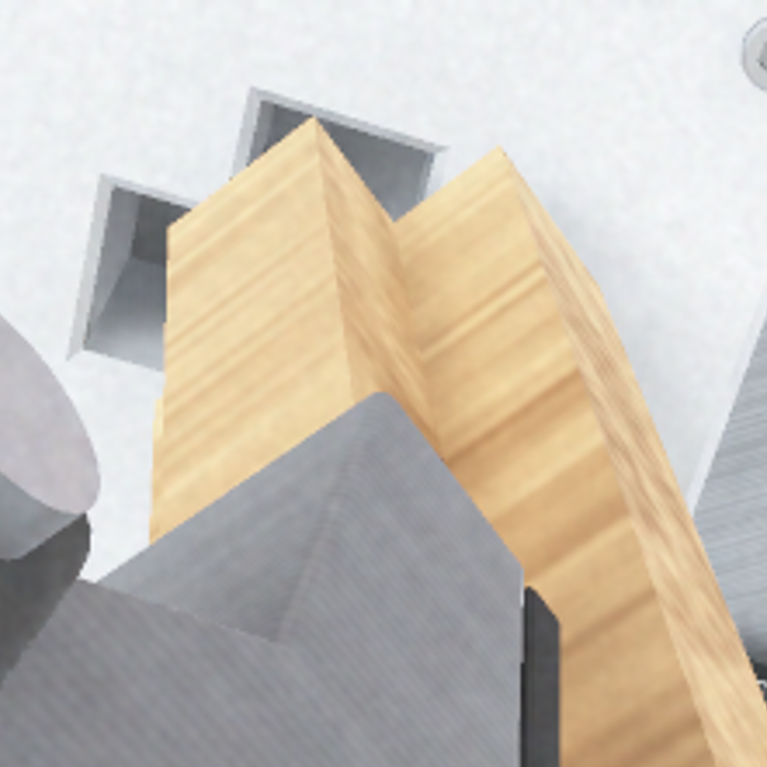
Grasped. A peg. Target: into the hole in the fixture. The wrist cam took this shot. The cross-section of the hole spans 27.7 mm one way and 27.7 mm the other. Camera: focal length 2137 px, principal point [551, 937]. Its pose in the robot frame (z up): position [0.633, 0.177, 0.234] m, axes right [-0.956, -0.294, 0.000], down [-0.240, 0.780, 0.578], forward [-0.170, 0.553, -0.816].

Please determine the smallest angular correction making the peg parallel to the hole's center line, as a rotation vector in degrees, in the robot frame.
[0, 8, 0]

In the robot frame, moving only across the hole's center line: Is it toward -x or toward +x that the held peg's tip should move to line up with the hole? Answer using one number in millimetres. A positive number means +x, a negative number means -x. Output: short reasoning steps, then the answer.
Move to the right ≈ -5.1 mm, along [-1.00, -0.02, 0.00]
Move further from the camera ≈ 3.2 mm, along [-0.02, 1.00, 0.00]
x: -5.1 × -1.0 + 3.2 × -0.02 = 5.0 mm
Answer: 5.0

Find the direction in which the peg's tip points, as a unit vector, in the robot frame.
[0.14, 0.00, -0.99]

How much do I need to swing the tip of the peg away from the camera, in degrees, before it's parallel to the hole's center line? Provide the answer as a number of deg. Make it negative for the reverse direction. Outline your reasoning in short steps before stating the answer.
Tip at [376, 345]
10 mm back along its center line: [387, 409]
If it were straight, that would be at [365, 403]
The difference has a component of 1.2 px further from the camera
At about 15.68 px/mm, that's 1.2 / 15.68 = 0.1 mm
Its tail end leans asin(0.1 / 10) = 1° that way, so its tip points nearer to the camera
Answer: 1

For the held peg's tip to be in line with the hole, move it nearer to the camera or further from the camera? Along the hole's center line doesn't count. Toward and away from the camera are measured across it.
Further

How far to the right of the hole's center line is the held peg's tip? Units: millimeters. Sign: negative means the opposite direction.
5.1

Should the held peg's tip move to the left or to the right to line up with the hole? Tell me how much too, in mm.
5.1 mm left

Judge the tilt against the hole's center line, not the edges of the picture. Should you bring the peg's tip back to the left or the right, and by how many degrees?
The right, 8°

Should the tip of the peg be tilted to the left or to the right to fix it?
The tip should be tilted to the right.

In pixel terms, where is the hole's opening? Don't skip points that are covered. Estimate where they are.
[298, 333]

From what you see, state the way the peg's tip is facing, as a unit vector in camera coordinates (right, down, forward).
[-0.13, -0.61, 0.78]

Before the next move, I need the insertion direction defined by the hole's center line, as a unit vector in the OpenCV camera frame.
[0.00, -0.58, 0.82]

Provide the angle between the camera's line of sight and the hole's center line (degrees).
21

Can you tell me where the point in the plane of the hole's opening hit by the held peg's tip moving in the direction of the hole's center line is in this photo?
[383, 308]
